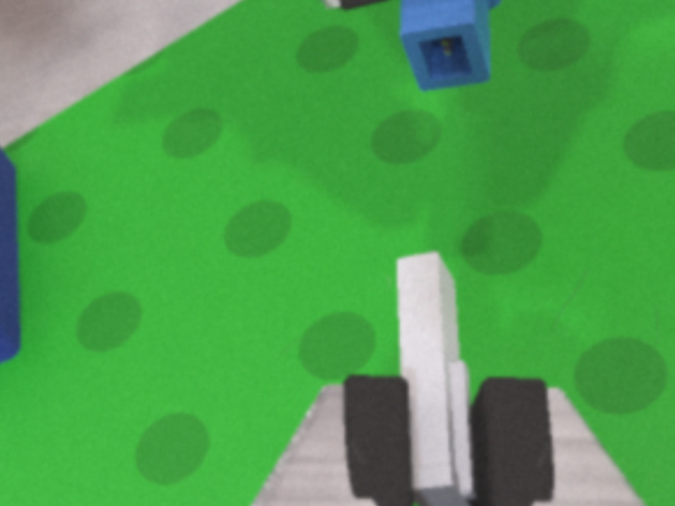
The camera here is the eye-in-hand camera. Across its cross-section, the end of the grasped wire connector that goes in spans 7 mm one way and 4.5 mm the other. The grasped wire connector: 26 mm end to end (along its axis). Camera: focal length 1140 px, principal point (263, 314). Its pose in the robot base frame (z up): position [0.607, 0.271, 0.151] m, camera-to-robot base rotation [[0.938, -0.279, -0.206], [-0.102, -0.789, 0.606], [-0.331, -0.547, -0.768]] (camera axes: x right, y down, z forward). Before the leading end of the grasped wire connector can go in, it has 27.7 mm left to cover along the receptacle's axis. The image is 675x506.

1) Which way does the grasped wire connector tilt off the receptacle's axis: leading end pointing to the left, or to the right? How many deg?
left, 3.7°

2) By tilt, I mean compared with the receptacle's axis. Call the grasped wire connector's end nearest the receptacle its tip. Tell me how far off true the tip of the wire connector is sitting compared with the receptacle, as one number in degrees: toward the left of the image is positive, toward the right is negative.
3.7°

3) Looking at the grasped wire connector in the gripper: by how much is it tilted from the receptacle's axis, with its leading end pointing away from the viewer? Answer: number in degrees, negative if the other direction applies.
0.4

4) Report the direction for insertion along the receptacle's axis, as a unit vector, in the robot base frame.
[0.24, 0.96, 0.13]

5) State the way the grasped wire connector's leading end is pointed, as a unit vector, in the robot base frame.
[0.17, 0.97, 0.14]

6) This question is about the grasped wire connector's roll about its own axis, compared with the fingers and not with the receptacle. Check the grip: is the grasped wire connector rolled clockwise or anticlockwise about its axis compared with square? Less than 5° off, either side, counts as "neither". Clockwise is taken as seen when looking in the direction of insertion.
anticlockwise

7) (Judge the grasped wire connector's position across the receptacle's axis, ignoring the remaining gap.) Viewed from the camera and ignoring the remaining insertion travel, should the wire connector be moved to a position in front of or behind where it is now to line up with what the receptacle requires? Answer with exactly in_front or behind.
in_front

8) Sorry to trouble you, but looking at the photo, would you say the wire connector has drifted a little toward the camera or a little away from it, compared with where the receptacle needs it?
away

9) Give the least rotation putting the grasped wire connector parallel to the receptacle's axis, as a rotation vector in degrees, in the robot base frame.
[0, 1, -4]

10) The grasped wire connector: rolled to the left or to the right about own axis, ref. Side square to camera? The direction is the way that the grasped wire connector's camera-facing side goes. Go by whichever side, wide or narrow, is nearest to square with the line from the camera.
left
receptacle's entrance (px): (445, 58)
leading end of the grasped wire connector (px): (426, 268)
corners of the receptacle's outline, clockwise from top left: (417, 41), (461, 34), (473, 74), (431, 80)
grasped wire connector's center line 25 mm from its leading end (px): (437, 486)
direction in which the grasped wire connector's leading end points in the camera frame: [0.02, -0.89, 0.45]
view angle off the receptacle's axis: 51.4°
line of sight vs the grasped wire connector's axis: 61.3°
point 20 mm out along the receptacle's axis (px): (443, 201)
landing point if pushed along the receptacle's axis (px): (430, 66)
